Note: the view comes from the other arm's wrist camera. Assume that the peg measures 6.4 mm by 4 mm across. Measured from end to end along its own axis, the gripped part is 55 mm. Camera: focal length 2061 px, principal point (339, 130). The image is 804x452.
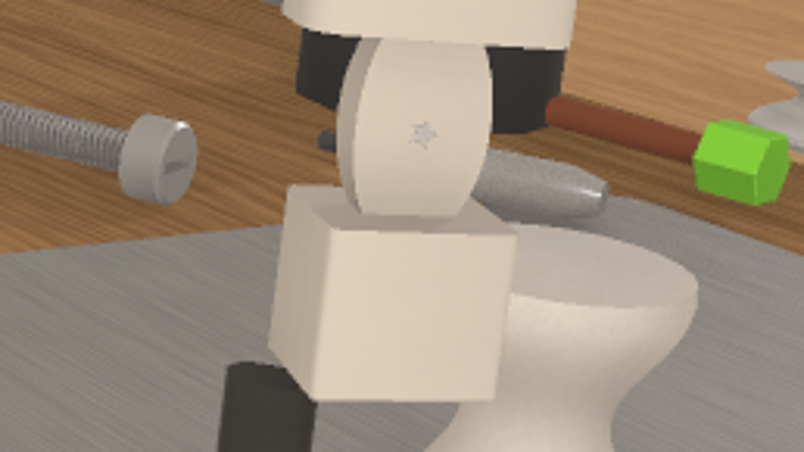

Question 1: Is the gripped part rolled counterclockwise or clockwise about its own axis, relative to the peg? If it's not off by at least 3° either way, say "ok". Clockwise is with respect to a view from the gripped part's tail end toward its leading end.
counterclockwise
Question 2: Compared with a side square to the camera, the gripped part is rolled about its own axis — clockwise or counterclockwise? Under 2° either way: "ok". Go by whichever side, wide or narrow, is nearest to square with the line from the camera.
counterclockwise
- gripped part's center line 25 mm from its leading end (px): (429, 7)
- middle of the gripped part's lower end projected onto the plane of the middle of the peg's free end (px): (377, 386)
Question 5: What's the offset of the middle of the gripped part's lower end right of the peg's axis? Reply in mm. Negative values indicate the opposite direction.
7.0
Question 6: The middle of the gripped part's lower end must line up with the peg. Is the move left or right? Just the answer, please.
left
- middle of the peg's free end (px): (273, 375)
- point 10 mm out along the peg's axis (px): (291, 231)
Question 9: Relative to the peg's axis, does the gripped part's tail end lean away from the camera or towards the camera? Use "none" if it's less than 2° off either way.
none
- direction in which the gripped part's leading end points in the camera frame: [-0.13, 0.97, 0.22]
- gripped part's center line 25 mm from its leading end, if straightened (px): (429, 7)
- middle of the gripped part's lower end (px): (379, 375)
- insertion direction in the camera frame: [-0.13, 0.97, 0.22]
